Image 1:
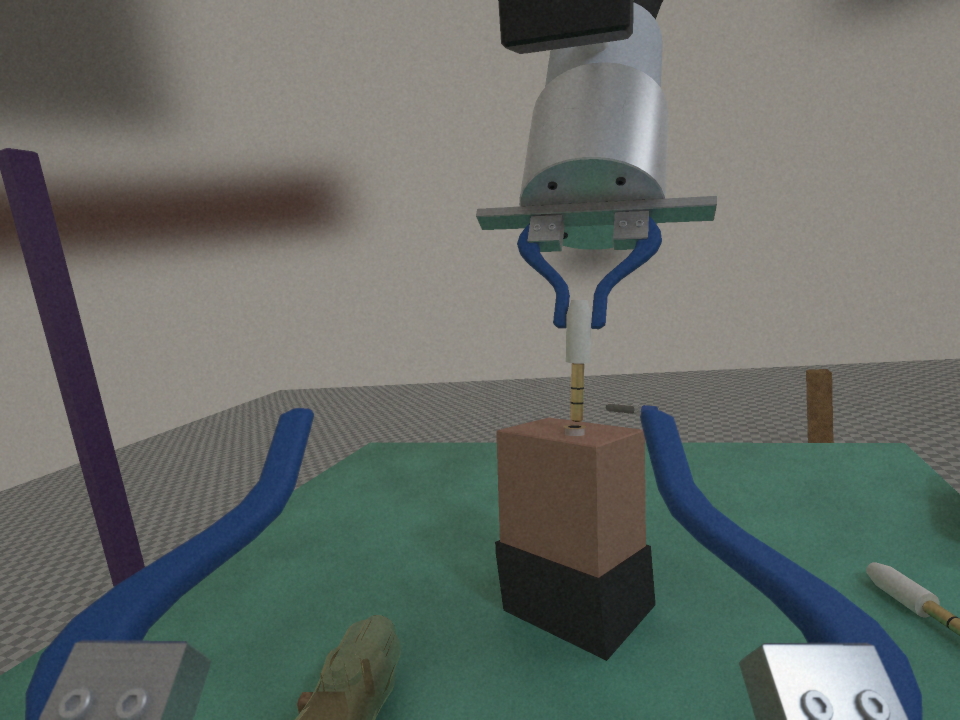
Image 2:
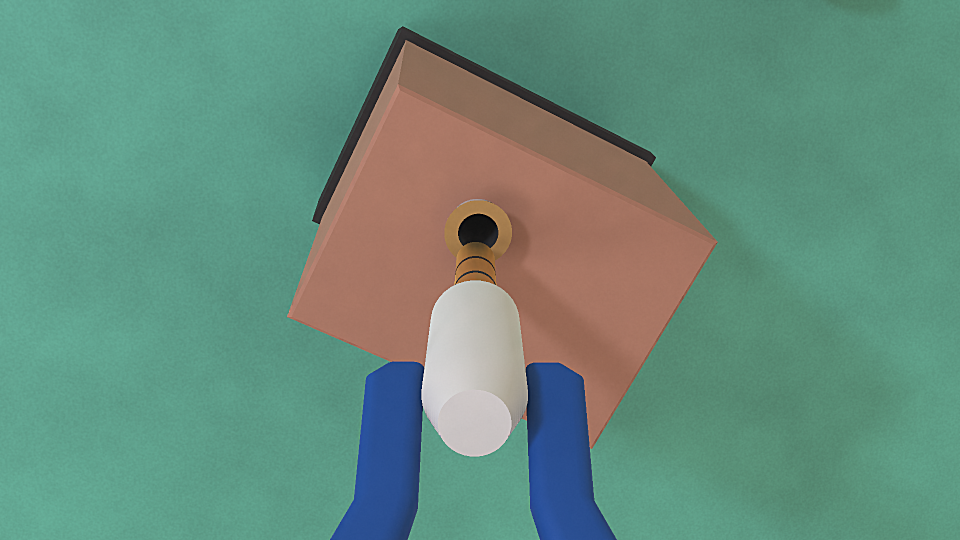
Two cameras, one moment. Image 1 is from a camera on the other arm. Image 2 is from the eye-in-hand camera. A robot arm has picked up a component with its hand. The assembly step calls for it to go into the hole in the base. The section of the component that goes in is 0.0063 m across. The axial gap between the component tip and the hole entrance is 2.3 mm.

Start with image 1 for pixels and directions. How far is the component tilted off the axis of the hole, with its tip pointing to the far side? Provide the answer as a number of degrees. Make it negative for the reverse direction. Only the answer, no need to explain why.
3
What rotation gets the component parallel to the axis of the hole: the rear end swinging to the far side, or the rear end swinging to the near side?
far side
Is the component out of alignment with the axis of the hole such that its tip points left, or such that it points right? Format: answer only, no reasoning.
left
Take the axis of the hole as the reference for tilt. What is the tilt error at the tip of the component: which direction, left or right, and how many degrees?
Left, 2°
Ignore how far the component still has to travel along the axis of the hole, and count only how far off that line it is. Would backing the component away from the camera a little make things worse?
Yes
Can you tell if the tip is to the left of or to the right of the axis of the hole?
right
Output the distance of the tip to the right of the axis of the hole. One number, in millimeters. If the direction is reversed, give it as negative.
1.1
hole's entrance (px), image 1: (574, 426)
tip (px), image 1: (576, 420)
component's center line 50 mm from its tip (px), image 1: (578, 321)
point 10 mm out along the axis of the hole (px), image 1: (574, 407)
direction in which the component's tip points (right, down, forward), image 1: [0.00, 0.99, 0.12]
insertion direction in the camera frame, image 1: [0.03, 1.00, 0.07]
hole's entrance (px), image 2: (478, 233)
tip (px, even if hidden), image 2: (475, 258)
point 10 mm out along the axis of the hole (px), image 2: (481, 252)
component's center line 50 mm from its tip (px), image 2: (474, 382)
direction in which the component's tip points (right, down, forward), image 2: [0.00, -0.30, 0.95]
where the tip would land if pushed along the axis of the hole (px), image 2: (474, 254)
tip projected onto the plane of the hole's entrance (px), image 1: (576, 425)
